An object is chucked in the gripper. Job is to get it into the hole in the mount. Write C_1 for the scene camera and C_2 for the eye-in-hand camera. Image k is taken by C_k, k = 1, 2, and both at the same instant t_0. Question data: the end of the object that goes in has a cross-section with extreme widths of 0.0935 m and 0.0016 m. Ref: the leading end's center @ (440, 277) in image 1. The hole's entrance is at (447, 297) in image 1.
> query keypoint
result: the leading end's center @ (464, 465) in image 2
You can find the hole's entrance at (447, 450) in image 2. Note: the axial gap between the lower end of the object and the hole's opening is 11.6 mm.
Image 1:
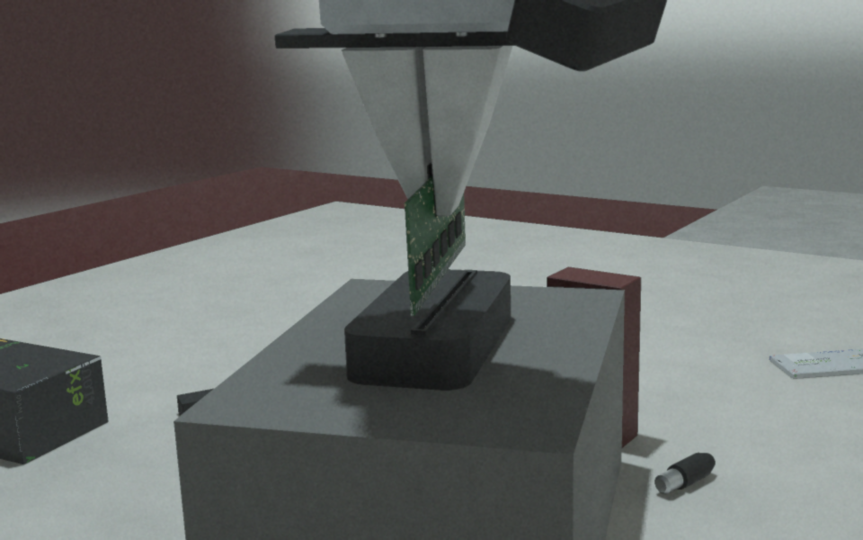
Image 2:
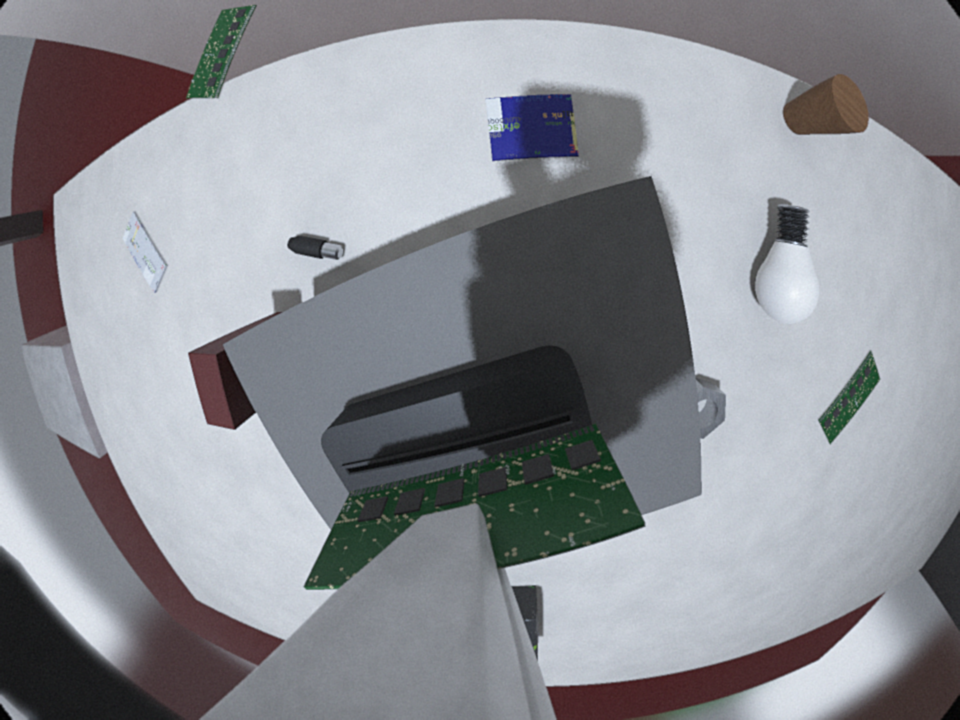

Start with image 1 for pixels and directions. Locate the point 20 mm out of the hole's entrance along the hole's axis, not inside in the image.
(445, 254)
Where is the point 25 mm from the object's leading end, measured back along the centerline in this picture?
(438, 224)
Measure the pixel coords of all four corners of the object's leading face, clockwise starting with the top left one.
(461, 246), (464, 246), (416, 314), (412, 313)
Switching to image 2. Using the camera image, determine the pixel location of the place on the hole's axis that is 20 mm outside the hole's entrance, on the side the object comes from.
(437, 484)
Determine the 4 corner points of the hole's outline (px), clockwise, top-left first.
(349, 469), (565, 417), (567, 423), (352, 473)
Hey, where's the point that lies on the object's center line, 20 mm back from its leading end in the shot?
(460, 503)
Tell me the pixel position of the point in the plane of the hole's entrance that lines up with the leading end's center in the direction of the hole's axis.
(468, 447)
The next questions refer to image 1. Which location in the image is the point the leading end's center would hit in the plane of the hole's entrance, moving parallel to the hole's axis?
(441, 302)
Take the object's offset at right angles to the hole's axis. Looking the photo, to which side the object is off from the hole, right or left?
Left
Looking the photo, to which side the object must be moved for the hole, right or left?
Right
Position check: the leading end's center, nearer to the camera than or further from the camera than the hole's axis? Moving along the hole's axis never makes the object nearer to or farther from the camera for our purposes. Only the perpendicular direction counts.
nearer
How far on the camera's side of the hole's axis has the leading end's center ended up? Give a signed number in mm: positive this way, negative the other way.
8.0
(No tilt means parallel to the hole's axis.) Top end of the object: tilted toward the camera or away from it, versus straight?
Toward
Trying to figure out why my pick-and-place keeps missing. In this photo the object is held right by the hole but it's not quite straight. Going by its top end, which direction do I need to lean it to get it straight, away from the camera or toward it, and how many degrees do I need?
Away from the camera, 4°
